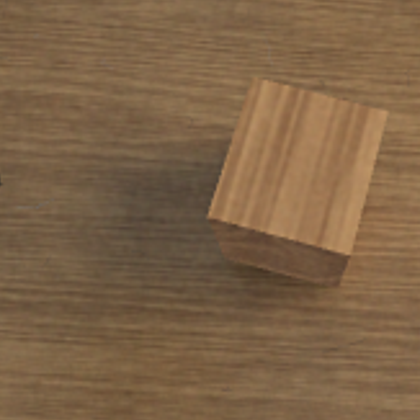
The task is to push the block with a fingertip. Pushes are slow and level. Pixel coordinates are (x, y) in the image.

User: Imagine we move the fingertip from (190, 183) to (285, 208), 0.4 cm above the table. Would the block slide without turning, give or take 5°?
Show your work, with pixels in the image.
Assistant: In the image, it goes mostly right.
The center of mass is at (298, 192). Projected to the push's height, it's at (297, 212).
The push's line passes through the center of mass.
Pushing right, through the center of mass, slides it with almost no turn.
Answer: Yes
